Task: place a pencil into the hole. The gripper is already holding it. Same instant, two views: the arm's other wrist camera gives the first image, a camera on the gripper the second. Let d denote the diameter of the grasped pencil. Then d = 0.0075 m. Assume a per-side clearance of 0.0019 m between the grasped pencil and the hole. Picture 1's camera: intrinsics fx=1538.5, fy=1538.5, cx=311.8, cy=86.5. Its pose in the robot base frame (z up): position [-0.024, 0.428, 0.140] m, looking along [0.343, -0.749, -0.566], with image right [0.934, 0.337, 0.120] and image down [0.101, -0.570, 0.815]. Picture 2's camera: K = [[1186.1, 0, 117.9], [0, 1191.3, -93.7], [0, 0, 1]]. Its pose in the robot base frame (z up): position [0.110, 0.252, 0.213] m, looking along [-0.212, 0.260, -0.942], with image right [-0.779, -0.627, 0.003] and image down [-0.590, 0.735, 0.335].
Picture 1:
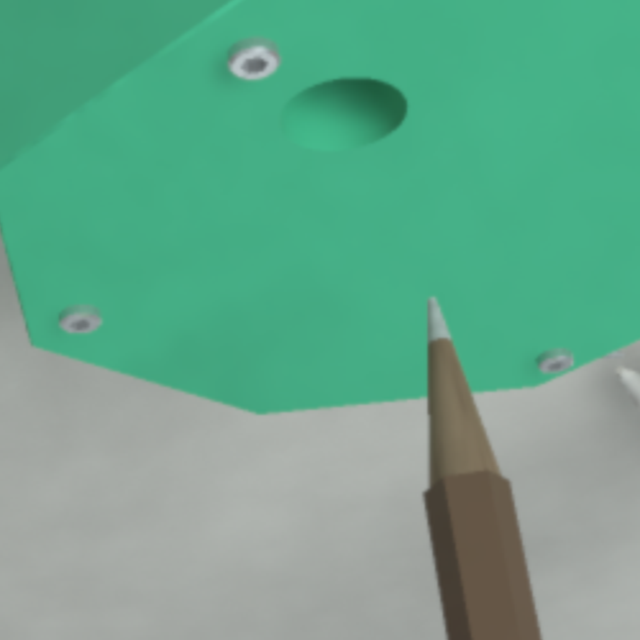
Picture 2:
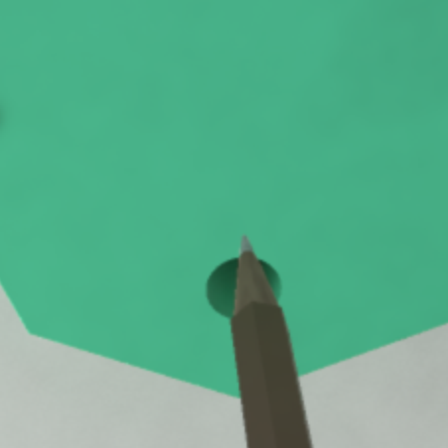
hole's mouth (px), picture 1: [343, 115]
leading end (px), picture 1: [431, 299]
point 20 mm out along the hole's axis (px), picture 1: [376, 323]
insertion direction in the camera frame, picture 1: [-0.12, -0.82, 0.57]
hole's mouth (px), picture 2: [243, 288]
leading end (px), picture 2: [244, 237]
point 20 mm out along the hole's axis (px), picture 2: [259, 385]
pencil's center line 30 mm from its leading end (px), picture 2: [272, 399]
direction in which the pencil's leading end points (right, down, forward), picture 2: [0.00, -0.34, 0.94]
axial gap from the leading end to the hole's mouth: 11 mm
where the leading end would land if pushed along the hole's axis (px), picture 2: [236, 191]
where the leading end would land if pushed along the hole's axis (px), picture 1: [413, 196]

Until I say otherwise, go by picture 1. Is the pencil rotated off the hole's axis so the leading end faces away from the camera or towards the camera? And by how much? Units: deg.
0 degrees

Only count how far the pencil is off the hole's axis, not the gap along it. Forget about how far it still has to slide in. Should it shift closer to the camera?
Yes

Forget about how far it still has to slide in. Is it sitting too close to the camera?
No
